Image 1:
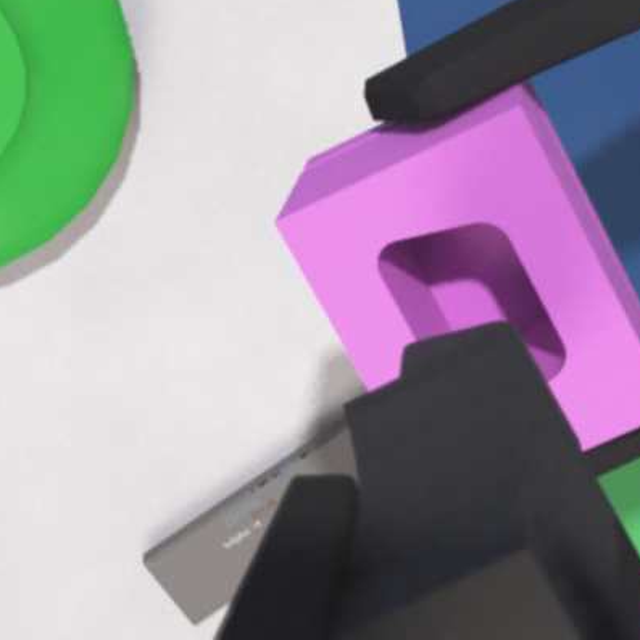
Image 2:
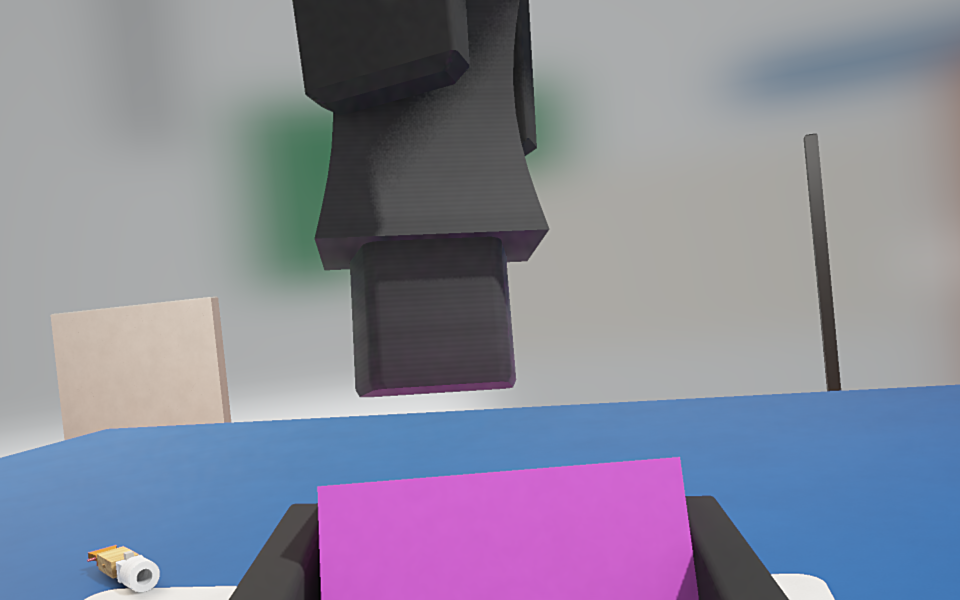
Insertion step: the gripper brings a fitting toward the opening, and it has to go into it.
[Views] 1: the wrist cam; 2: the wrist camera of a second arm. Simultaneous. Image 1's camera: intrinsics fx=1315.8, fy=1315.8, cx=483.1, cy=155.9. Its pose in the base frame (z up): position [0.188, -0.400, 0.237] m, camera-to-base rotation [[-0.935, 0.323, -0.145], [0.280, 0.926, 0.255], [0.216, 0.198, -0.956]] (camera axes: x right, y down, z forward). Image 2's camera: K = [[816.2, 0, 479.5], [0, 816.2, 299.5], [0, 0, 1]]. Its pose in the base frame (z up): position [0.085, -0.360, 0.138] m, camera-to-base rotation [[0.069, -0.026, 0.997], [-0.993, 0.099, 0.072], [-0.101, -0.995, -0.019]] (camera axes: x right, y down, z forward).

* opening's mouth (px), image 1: (477, 318)
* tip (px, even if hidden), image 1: (497, 406)
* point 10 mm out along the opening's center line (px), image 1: (474, 361)
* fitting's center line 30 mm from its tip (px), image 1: (506, 594)
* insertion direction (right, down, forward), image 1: [0.02, -0.27, 0.96]
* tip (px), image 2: (439, 389)
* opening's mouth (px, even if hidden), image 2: (489, 474)
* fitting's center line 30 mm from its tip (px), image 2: (423, 139)
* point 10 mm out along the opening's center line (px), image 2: (482, 385)
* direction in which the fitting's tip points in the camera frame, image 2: [0.07, 0.98, -0.19]
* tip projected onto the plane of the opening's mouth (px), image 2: (445, 478)
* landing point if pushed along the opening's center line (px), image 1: (498, 360)
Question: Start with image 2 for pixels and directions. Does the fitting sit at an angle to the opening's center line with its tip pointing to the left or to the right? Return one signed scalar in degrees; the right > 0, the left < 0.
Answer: 0
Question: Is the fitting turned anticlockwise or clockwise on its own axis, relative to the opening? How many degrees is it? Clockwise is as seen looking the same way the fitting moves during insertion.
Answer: anticlockwise, 1 degree
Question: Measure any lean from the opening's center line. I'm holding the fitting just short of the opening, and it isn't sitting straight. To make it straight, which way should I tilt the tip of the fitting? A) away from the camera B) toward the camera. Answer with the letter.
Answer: B
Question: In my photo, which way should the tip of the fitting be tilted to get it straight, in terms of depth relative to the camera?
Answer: Toward the camera
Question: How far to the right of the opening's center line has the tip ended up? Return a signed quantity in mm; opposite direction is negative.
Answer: -4.9
